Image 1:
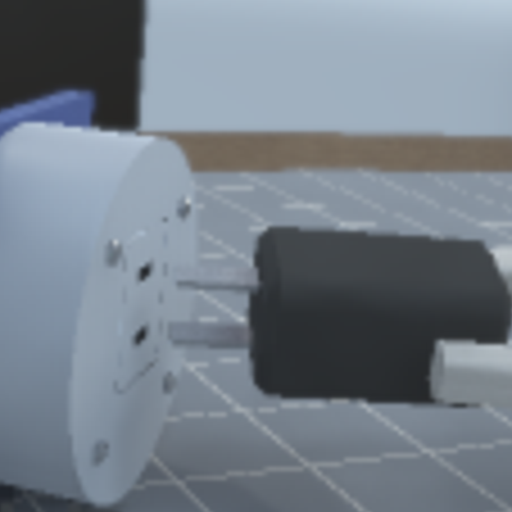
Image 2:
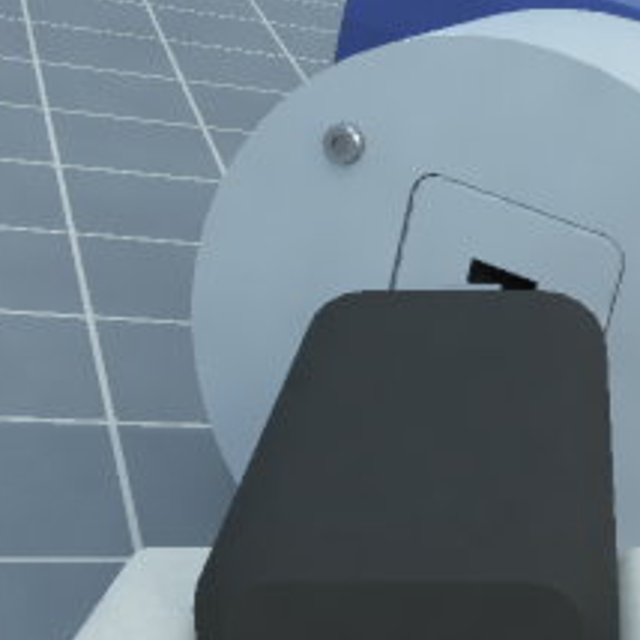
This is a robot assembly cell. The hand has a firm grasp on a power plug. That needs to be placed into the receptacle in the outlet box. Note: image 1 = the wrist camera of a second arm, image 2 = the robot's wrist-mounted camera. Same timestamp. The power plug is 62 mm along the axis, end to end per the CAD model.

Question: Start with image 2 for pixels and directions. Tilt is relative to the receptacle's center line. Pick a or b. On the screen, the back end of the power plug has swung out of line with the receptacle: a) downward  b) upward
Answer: a

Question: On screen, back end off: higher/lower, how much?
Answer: Lower, 4.4°
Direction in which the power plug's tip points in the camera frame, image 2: [0.00, -0.31, 0.95]

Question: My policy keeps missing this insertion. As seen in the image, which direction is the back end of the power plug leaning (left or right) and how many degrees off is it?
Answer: Right, 20.1 degrees

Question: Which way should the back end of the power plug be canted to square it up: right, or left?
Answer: It should be canted left.
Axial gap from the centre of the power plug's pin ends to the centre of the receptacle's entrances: 5.7 mm
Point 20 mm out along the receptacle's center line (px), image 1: (245, 322)
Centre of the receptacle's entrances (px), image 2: (488, 337)
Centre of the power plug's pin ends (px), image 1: (172, 304)
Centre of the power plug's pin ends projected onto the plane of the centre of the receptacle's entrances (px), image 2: (492, 331)

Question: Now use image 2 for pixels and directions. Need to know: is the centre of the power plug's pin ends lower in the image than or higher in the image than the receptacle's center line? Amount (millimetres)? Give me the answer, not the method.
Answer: 0.7 mm higher

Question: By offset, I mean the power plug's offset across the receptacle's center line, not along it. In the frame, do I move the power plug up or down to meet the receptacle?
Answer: down
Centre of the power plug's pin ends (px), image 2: (470, 347)
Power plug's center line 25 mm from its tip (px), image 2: (451, 462)
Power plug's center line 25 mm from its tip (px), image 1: (304, 312)
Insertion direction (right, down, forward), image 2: [0.34, -0.22, 0.91]

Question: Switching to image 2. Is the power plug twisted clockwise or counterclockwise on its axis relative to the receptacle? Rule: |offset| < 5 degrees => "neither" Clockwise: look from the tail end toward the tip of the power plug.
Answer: Counterclockwise

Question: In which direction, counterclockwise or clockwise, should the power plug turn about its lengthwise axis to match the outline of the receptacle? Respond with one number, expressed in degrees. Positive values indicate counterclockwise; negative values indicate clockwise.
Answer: -14.2
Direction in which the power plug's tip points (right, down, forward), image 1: [-1.00, -0.05, 0.03]
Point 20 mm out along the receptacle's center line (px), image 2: (402, 400)
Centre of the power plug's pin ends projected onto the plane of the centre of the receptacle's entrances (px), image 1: (143, 299)
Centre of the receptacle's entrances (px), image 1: (143, 304)

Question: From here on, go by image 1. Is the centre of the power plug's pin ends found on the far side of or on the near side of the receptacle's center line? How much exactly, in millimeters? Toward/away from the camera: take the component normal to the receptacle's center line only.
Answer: 0.1 mm to the far side
